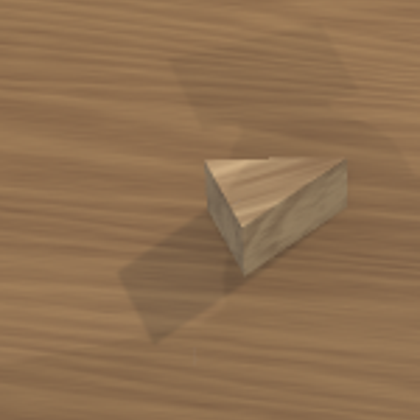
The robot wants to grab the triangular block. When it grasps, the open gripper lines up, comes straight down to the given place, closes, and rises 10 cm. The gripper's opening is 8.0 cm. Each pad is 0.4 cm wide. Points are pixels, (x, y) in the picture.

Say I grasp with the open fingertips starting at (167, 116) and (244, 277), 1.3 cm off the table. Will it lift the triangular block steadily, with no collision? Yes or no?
No
